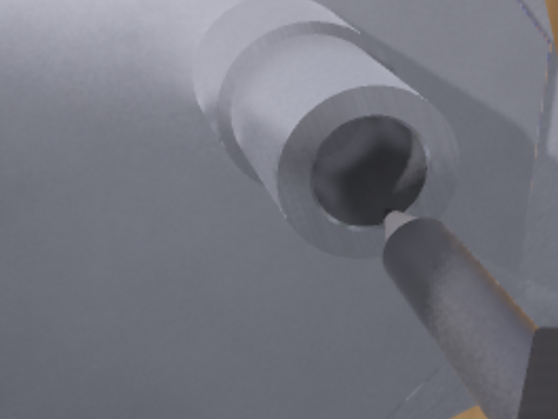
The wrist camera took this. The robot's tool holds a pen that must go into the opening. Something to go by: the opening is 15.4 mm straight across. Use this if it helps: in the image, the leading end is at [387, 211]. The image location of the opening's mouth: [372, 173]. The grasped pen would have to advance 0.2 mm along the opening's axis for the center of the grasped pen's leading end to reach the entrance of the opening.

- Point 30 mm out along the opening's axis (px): [452, 260]
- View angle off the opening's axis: 25 deg
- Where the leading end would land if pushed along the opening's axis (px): [386, 210]
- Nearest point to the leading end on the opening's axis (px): [372, 174]

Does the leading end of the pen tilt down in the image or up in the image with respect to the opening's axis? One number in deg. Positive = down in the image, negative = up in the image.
-1

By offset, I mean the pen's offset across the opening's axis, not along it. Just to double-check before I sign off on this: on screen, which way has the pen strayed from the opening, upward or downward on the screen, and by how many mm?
Downward, 6 mm

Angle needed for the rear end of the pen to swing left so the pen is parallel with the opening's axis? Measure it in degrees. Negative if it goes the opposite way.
-1

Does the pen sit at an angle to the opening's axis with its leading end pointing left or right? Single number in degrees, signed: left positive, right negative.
-1
